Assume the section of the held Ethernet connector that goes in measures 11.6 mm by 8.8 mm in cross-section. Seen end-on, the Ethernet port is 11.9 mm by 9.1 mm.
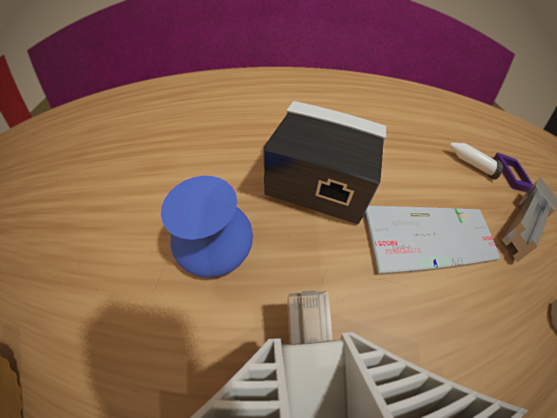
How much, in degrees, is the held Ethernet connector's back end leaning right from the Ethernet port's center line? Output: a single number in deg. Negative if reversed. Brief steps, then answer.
Tip at x=306, y=294
30 mm back along its center line: x=312, y=391
If it were straight, that would be at x=270, y=387
The difference has a component of 42.0 px right
At about 3.55 px/mm, that's 42.0 / 3.55 = 11.8 mm
Its back end leans asin(11.8 / 30) = 23° that way, so its tip points left
Answer: 23

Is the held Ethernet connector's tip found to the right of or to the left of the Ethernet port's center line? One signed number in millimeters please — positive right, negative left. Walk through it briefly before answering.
Tip at x=306, y=294, Ethernet port at x=334, y=193
Gap along the axis ≈ 41.8 mm
Pushed straight in, it lands at x=337, y=195
Its miss has a component of 4.2 px right
Scale that way ≈ 2.51 px/mm
Offset = 4.2 / 2.51 = 1.7 mm
Answer: 1.7

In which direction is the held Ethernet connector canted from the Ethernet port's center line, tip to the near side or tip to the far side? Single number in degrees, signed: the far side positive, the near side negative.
-7

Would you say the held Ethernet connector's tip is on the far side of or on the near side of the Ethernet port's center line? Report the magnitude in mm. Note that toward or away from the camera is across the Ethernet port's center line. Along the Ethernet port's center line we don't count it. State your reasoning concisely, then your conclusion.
Tip at x=306, y=294, Ethernet port at x=334, y=193
Gap along the axis ≈ 41.8 mm
Pushed straight in, it lands at x=337, y=195
Its miss has a component of 1.3 px to the far side
Scale that way ≈ 1.72 px/mm
Offset = 1.3 / 1.72 = 0.8 mm
Answer: 0.8 mm to the far side

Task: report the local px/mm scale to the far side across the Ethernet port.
1.7

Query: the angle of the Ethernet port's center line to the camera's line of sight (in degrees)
47

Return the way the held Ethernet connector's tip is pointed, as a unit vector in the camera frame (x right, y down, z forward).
[-0.03, -0.86, 0.51]

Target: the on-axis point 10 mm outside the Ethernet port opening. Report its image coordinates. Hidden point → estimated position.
x=328, y=212

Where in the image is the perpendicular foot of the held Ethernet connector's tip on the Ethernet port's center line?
x=301, y=291
